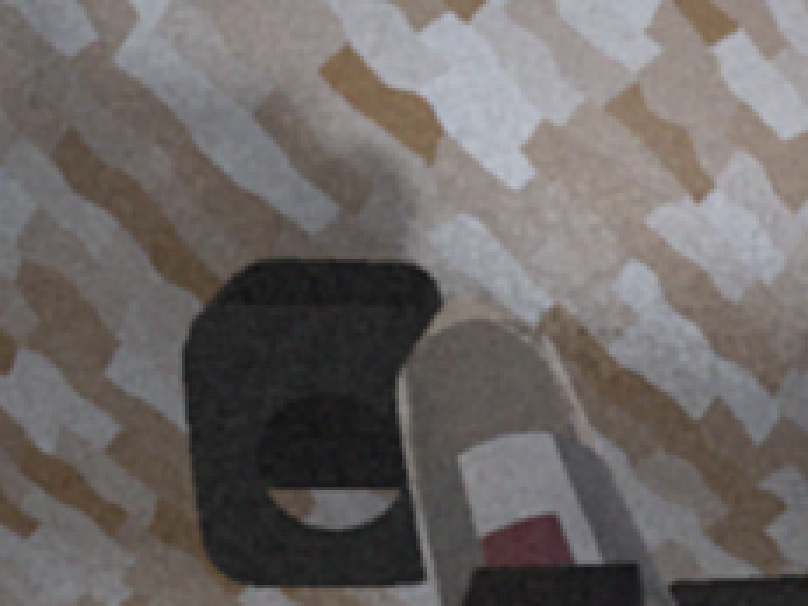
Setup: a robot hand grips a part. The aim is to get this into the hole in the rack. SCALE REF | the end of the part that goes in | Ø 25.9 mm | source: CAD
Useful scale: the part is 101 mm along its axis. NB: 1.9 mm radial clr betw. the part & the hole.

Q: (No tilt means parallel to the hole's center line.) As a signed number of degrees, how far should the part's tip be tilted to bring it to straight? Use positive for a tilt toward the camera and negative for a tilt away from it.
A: -15.6°
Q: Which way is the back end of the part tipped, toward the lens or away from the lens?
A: Away from the lens
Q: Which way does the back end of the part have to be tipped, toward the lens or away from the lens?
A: Toward the lens
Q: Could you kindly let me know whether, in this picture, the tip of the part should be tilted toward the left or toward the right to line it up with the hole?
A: The tip should be tilted toward the right.
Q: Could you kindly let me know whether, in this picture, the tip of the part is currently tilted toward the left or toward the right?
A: The tip is tilted toward the left.
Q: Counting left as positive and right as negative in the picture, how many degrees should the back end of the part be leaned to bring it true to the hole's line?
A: 3.7°
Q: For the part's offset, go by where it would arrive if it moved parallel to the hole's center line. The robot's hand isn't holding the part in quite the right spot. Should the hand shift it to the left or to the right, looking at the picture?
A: It should shift it to the left.
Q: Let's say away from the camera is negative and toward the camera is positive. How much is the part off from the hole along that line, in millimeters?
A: +31.2 mm
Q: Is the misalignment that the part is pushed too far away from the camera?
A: No
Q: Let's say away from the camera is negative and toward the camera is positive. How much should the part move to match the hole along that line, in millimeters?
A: -31.2 mm
